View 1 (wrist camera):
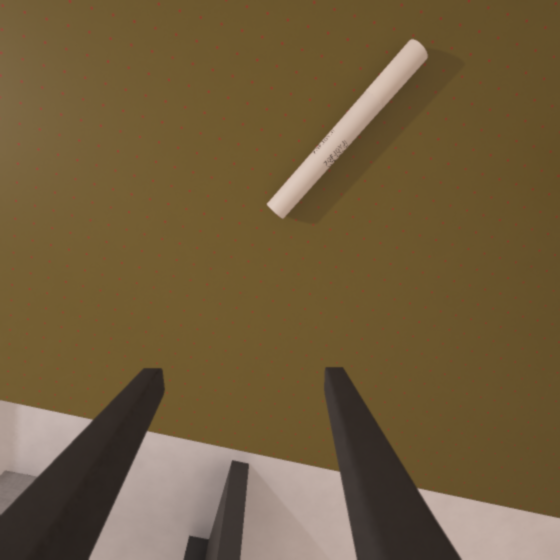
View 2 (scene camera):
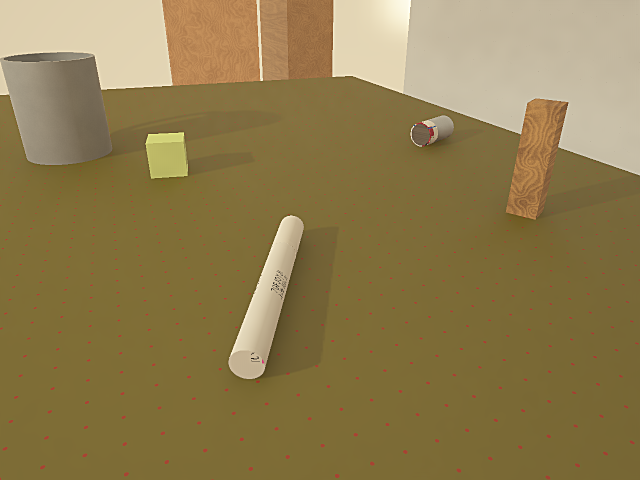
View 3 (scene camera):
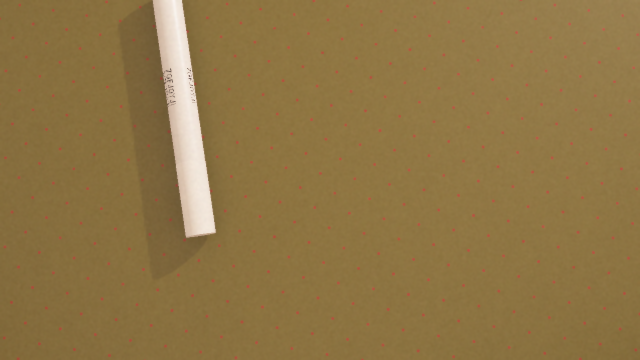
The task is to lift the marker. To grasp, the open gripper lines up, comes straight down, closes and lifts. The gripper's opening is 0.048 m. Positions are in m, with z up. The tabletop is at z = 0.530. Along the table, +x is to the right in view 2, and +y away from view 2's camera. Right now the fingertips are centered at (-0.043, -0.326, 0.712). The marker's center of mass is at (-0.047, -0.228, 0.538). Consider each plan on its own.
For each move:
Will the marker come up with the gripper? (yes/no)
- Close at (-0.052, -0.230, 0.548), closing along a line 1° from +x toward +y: no
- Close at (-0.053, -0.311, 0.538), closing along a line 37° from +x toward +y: no
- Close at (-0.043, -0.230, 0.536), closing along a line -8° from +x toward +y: yes
